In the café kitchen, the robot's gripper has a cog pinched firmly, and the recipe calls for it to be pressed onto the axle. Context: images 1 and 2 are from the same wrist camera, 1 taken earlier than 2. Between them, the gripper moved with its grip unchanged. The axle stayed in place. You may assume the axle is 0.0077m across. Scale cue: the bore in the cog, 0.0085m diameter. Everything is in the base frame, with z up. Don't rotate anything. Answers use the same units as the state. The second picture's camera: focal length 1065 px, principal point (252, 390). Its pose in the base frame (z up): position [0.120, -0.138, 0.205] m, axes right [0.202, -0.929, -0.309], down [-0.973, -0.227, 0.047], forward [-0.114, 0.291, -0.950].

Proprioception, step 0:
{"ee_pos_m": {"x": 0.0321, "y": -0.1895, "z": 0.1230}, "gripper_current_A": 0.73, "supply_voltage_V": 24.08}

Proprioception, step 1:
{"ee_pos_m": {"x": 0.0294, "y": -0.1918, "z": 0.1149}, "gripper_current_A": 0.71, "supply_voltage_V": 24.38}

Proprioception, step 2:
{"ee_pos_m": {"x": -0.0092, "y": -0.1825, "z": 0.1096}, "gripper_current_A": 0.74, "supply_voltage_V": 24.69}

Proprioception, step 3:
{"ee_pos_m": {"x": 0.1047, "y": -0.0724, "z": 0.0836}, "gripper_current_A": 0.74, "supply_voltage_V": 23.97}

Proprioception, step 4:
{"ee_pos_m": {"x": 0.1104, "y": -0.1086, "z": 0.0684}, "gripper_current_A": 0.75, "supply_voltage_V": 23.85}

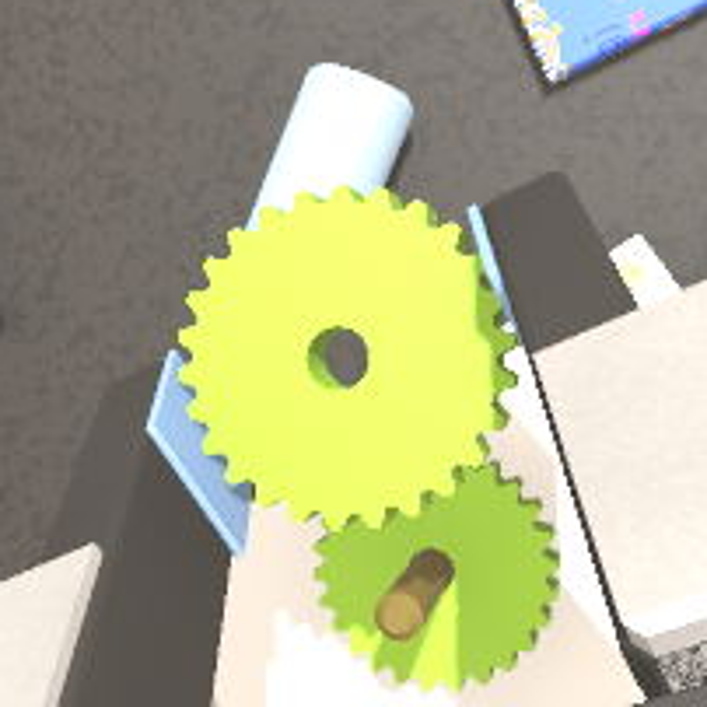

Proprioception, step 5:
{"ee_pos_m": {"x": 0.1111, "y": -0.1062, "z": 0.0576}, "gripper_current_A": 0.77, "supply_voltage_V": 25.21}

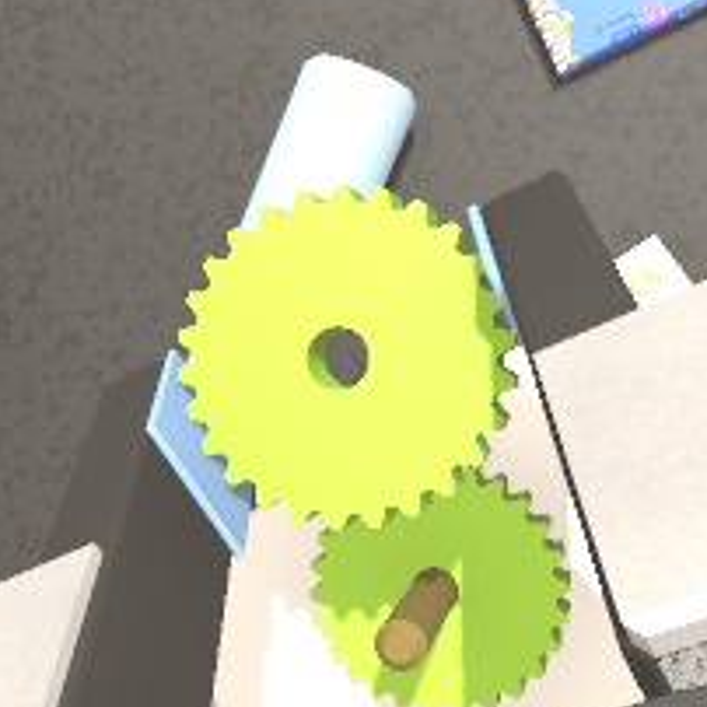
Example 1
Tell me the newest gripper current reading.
0.77 A
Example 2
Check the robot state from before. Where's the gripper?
{"x": 0.1111, "y": -0.1062, "z": 0.0576}
